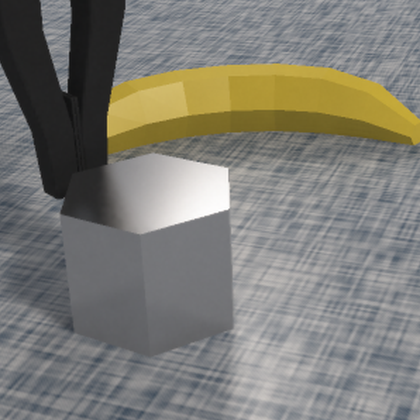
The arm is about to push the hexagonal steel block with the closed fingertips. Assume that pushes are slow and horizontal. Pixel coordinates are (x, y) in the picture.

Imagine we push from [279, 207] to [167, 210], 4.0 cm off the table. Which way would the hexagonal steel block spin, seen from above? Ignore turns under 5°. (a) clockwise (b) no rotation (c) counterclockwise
a
